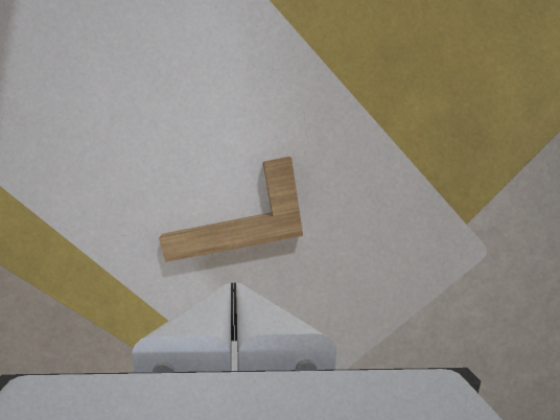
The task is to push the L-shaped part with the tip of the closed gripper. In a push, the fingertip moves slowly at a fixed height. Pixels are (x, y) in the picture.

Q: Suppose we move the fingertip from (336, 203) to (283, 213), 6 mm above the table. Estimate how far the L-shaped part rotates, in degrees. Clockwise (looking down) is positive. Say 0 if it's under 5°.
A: 0

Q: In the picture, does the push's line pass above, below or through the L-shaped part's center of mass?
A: Through it

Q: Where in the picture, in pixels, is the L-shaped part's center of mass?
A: (244, 222)
